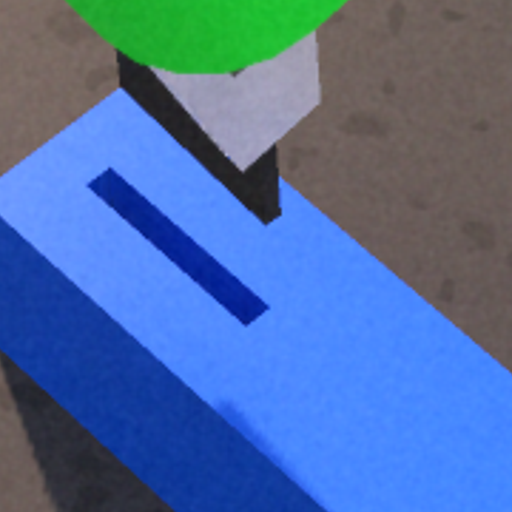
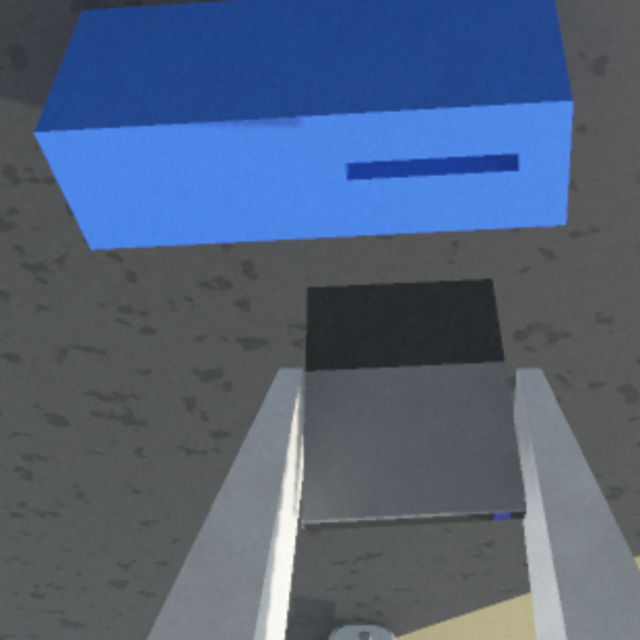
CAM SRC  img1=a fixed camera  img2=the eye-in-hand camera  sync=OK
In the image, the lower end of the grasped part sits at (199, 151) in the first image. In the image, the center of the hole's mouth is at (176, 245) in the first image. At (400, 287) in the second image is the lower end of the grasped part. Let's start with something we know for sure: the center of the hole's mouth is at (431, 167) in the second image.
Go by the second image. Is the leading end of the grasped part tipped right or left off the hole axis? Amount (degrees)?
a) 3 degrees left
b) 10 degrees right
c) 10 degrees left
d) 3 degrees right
a
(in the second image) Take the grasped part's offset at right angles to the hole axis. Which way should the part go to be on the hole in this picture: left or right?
right
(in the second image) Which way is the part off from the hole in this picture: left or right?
left
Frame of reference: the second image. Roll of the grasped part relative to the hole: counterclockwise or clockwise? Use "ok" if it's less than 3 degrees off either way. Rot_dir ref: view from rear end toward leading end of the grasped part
clockwise
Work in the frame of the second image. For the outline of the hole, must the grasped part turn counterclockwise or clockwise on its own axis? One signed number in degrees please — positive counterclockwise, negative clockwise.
4
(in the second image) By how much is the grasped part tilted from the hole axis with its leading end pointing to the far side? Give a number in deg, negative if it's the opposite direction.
1
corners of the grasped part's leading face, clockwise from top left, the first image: (120, 88), (136, 78), (281, 216), (265, 227)
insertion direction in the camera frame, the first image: [-0.01, 0.66, 0.76]
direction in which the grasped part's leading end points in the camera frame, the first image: [0.04, 0.68, 0.73]
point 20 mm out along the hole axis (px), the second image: (434, 274)
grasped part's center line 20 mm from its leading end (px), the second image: (408, 422)
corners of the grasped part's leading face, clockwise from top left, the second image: (307, 286), (492, 277), (491, 288), (308, 296)
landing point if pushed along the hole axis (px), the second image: (401, 166)
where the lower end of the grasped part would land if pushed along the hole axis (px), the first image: (201, 273)
